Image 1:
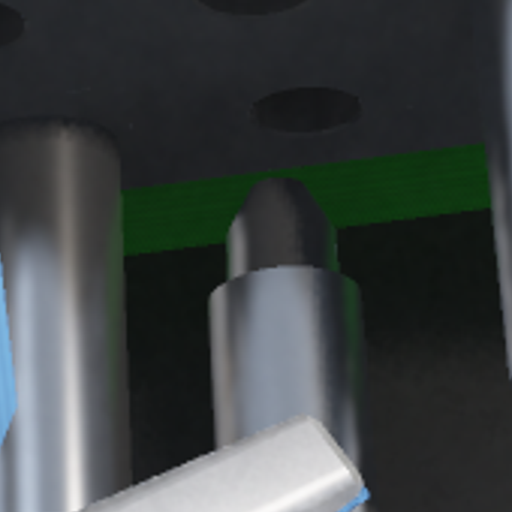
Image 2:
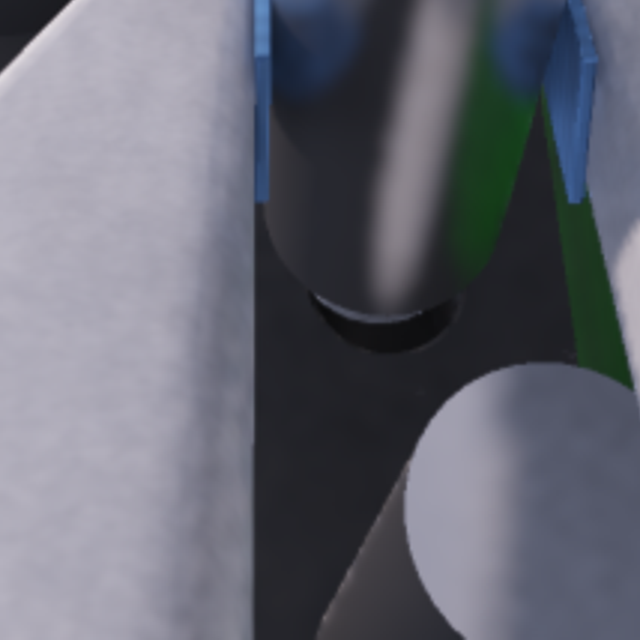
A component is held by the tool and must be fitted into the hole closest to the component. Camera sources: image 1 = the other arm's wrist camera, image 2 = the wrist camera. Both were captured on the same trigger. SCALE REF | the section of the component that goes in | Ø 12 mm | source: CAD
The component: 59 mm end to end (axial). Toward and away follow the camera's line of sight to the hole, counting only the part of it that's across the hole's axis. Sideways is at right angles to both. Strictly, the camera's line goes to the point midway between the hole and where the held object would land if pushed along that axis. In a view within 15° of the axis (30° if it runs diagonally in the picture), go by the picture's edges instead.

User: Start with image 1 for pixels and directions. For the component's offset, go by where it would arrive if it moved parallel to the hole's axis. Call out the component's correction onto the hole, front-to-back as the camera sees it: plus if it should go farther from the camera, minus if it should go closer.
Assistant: +2.3 mm
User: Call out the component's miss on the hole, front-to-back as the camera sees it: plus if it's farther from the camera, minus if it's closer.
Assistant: -2.3 mm
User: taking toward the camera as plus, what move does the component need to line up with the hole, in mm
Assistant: -2.3 mm
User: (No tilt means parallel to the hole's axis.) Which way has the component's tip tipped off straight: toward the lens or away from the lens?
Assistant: Away from the lens, by 5°.
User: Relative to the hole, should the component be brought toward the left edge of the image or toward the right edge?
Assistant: It should be brought toward the right edge.
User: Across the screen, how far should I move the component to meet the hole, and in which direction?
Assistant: 3.8 mm to the right
